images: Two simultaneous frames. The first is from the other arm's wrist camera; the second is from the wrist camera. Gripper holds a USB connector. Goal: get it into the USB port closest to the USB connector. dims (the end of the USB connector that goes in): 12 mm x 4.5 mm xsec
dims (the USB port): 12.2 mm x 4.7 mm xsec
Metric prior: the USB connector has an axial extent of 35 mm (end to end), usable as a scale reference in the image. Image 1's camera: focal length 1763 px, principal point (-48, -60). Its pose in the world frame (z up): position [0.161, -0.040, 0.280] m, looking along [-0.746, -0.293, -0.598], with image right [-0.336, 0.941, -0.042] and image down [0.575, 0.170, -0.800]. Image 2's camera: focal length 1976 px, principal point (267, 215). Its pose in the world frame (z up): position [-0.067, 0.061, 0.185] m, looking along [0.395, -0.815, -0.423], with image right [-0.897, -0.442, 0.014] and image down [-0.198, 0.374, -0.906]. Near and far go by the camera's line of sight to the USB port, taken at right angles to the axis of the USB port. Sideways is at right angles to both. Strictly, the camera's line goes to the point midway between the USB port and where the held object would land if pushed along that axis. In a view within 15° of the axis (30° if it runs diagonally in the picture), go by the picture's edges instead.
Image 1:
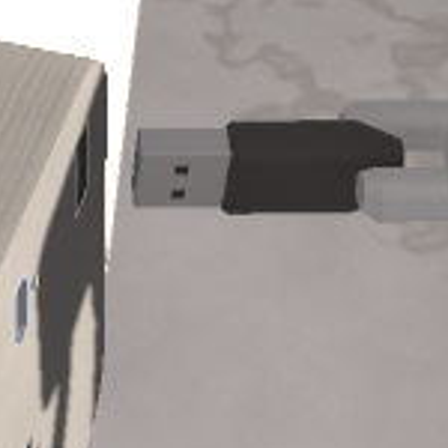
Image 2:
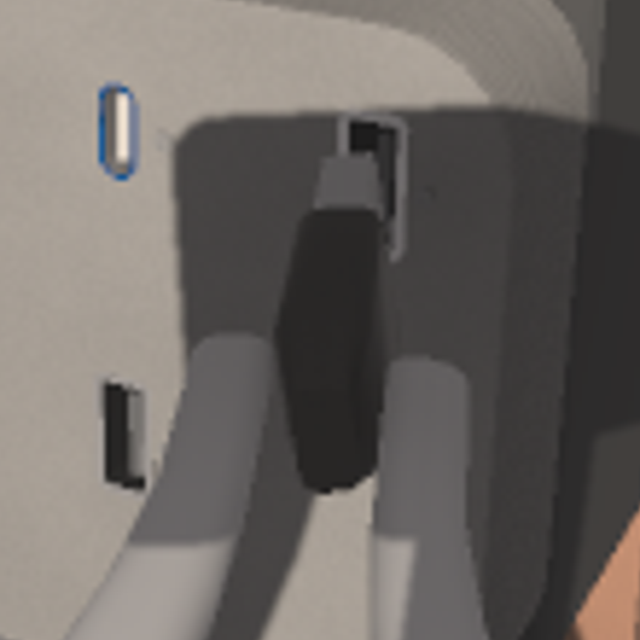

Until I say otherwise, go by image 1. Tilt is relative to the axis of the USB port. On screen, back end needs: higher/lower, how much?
Lower, 13°
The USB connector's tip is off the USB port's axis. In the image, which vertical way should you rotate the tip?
Up
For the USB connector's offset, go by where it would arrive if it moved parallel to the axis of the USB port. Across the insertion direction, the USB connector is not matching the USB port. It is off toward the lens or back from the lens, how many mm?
Back from the lens, 1.1 mm.
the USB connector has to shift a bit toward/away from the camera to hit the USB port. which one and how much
toward, 1.1 mm
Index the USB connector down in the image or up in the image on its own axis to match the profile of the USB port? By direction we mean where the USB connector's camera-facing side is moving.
Up
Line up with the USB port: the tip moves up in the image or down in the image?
Down
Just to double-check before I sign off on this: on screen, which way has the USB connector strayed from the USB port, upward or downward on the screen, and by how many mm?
Upward, 1.5 mm
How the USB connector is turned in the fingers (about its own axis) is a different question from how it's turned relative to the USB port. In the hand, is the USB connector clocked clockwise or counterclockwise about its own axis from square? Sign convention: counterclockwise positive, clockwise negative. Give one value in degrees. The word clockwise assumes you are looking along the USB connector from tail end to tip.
14
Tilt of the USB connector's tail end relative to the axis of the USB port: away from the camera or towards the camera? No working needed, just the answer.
Away
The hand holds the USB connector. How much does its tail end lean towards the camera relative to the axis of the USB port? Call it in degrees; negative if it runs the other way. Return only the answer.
-16
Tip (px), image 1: (135, 168)
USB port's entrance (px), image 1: (81, 168)
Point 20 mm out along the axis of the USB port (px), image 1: (227, 200)
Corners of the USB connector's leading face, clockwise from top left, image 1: (137, 127), (140, 155), (133, 208), (131, 181)
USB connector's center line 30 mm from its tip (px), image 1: (358, 167)
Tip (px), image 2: (358, 215)
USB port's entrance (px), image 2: (371, 185)
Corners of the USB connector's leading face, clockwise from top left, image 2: (322, 155), (375, 150), (392, 274), (342, 278)
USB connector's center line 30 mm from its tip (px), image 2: (330, 402)
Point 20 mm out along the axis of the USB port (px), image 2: (273, 273)
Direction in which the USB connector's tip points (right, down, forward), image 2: [0.11, -0.45, 0.88]
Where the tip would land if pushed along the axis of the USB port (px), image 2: (390, 186)
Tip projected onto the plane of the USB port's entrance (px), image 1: (85, 157)
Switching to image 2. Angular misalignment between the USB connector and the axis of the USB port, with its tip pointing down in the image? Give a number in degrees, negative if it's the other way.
-17
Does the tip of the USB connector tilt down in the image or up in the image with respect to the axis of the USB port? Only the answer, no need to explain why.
Up
